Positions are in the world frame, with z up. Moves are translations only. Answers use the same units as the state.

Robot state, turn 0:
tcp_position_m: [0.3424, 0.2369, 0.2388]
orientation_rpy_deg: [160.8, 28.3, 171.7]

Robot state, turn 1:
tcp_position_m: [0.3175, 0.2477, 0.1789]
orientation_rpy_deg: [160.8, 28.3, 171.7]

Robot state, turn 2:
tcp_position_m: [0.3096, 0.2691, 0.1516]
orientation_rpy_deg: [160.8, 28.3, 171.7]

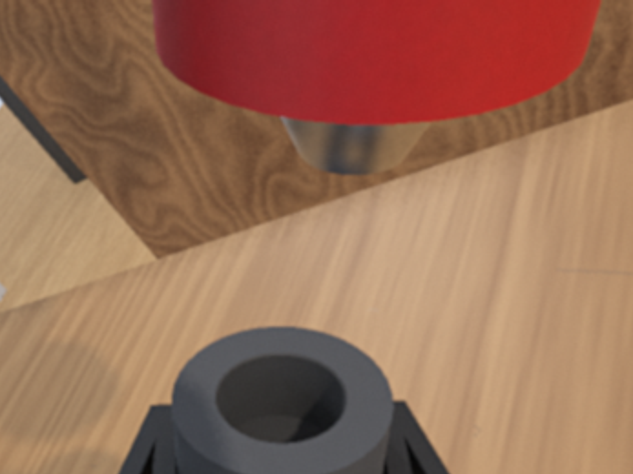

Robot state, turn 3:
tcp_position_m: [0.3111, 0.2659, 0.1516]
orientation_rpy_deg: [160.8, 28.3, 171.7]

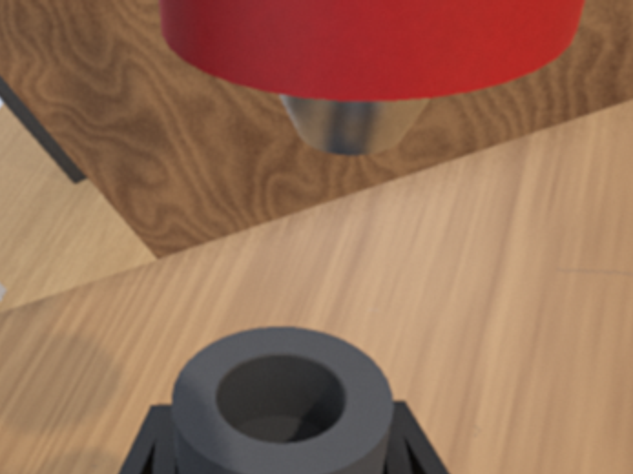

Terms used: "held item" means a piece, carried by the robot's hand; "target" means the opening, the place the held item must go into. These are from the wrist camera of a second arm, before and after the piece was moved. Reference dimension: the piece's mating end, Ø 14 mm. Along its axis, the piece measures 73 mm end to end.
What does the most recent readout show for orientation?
[160.8, 28.3, 171.7]
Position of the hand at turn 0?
[0.3424, 0.2369, 0.2388]
